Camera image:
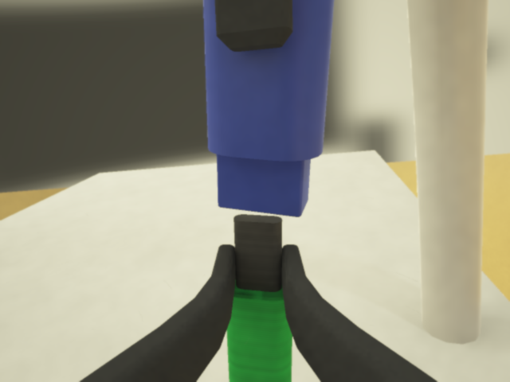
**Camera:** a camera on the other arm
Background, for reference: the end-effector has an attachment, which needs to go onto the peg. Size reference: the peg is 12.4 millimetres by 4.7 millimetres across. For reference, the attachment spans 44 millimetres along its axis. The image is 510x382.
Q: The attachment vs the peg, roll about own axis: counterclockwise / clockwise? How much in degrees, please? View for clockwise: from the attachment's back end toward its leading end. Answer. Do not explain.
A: clockwise, 6°
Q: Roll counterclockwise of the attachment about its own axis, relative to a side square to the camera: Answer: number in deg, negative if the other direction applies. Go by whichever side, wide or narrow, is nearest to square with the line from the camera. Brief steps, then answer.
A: Across its leading end, its midline runs from [225, 199] to [304, 208]
Square to the camera, that would run from [223, 202] to [305, 204]
So it's rolled about 15° clockwise
So: -15
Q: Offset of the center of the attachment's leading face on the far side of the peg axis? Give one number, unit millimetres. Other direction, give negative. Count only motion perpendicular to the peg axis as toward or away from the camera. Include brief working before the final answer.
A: Leading end at [264, 203], peg at [257, 218]
Gap along the axis ≈ 7.1 mm
Pushed straight on, it lands at [264, 232]
Its miss has a component of 14.5 px towards the camera
Scale that way ≈ 1.68 px/mm
Offset = 14.5 / 1.68 = 8.6 mm
So: -8.6
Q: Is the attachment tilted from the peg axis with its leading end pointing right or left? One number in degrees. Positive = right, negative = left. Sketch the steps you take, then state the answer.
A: Leading end at [264, 203]
30 mm back along its center line: [267, 61]
If it were straight, that would be at [262, 61]
The difference has a component of 4.1 px right
At about 5.08 px/mm, that's 4.1 / 5.08 = 0.8 mm
Its back end leans asin(0.8 / 30) = 2° that way, so its leading end points left
So: -2
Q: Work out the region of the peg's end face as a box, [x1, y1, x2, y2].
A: [233, 214, 282, 223]
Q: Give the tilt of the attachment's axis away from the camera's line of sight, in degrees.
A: 68°
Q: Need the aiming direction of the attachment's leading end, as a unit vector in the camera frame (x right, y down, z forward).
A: [-0.01, 0.94, 0.34]
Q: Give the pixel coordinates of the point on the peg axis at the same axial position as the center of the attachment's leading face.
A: [257, 191]
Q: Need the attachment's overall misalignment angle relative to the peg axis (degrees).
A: 2°
